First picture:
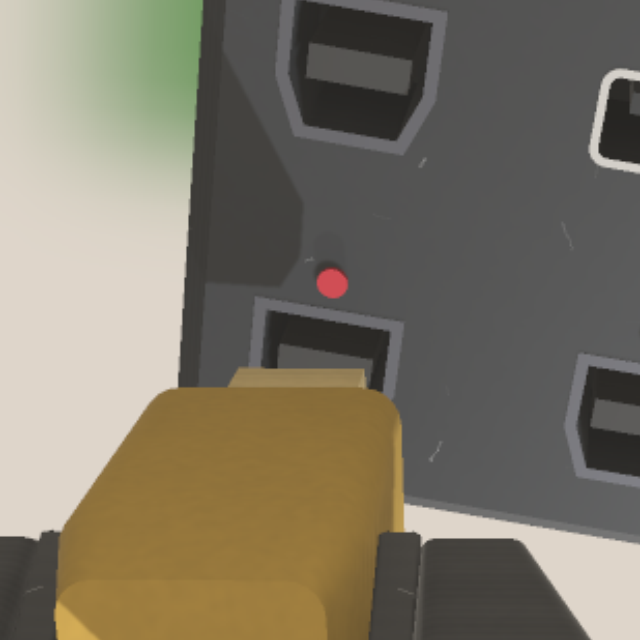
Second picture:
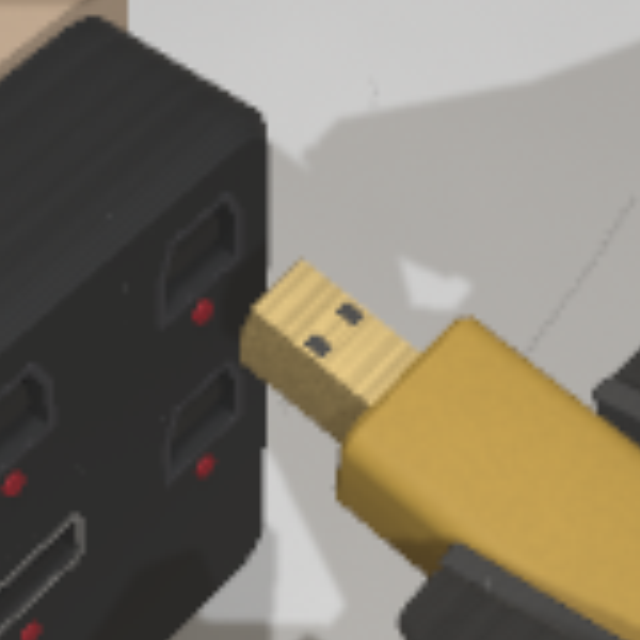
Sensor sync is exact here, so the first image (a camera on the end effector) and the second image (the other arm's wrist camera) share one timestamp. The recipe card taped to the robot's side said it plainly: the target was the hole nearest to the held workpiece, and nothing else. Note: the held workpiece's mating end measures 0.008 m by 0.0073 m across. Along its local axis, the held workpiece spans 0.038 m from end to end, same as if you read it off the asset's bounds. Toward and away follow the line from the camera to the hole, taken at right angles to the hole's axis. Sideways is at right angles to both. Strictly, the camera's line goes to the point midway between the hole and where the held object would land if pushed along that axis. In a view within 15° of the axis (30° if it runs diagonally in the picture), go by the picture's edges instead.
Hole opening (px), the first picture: [322, 371]
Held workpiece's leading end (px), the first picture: [304, 422]
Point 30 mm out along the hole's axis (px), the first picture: [235, 619]
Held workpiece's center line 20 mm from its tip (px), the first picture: [256, 538]
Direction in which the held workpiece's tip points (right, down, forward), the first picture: [0.03, -0.38, 0.92]
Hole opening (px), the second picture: [200, 255]
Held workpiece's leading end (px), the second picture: [274, 303]
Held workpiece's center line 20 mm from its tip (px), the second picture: [483, 474]
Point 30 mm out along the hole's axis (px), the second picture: [525, 466]
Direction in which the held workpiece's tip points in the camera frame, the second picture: [-0.71, -0.58, 0.40]
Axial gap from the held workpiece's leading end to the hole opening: 7 mm
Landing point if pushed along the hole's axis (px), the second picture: [200, 255]
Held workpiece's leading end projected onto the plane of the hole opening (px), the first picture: [322, 371]

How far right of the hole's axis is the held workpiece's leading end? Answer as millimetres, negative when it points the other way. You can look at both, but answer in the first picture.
0

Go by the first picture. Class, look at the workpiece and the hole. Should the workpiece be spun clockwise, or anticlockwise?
clockwise

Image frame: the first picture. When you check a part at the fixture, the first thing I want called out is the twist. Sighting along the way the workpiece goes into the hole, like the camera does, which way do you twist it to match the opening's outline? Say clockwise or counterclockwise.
clockwise

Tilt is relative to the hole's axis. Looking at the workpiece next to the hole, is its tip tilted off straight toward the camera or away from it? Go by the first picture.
Its tip is tilted off away from the camera.

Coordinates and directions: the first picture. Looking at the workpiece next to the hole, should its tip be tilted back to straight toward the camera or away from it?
Its tip should be tilted back toward the camera.

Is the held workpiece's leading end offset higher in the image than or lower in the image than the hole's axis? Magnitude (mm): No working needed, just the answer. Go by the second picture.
0 mm
